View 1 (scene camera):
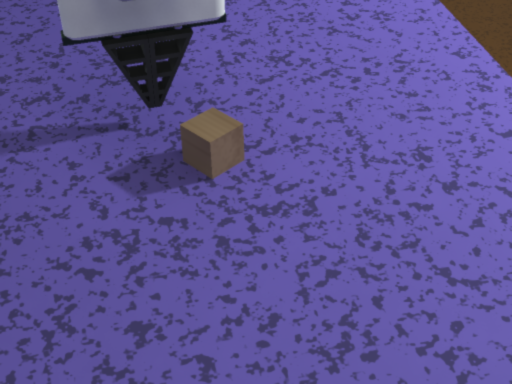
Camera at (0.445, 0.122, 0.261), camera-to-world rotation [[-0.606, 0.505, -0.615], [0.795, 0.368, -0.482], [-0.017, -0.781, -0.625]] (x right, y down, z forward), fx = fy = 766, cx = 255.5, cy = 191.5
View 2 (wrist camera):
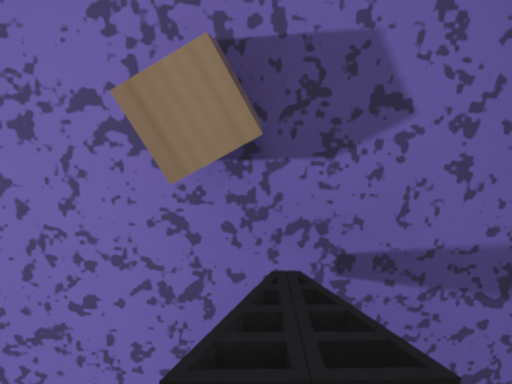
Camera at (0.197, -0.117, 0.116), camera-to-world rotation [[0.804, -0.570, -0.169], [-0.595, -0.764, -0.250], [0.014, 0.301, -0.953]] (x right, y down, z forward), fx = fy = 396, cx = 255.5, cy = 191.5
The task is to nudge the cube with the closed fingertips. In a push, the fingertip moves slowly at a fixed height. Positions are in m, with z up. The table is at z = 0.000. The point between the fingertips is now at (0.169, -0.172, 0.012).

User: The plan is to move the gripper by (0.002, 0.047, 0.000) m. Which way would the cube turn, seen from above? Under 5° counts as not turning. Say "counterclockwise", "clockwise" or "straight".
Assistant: clockwise

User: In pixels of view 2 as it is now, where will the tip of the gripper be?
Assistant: (189, 153)

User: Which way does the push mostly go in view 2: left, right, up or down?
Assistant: up

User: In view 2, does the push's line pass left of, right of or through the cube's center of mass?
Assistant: Left of it
